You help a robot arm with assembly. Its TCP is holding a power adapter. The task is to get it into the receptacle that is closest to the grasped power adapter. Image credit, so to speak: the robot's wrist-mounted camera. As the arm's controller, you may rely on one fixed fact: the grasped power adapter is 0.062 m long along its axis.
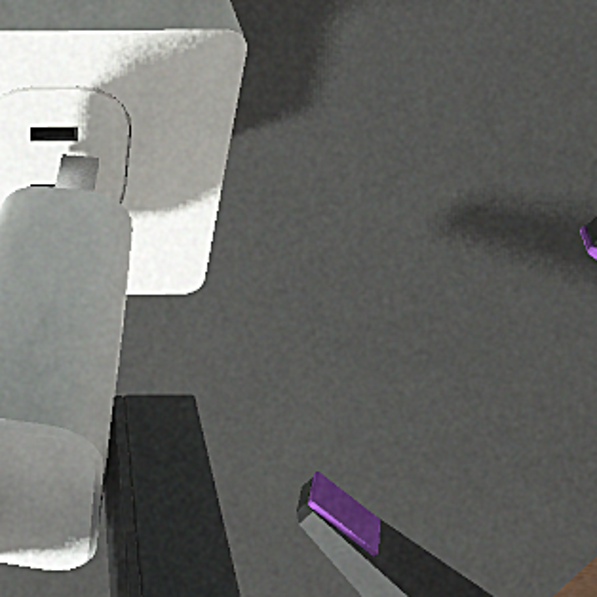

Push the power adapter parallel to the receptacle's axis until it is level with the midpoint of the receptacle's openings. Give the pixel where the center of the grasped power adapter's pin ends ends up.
(78, 179)
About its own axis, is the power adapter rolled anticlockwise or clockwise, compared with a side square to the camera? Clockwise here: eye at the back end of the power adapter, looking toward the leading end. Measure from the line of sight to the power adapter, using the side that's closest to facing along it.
Anticlockwise
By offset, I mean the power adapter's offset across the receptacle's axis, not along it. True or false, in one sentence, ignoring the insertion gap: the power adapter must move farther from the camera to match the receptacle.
False, it must not move farther from the camera.
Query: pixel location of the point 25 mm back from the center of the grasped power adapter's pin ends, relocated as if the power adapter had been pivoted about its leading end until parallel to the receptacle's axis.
(91, 293)
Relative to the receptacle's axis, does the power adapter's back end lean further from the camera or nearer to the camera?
Nearer
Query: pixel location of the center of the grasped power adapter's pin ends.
(79, 186)
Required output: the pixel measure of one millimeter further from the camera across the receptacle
4.5
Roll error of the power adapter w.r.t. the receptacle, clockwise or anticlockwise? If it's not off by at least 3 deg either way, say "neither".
neither
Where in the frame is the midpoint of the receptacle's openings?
(53, 163)
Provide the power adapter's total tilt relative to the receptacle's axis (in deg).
11
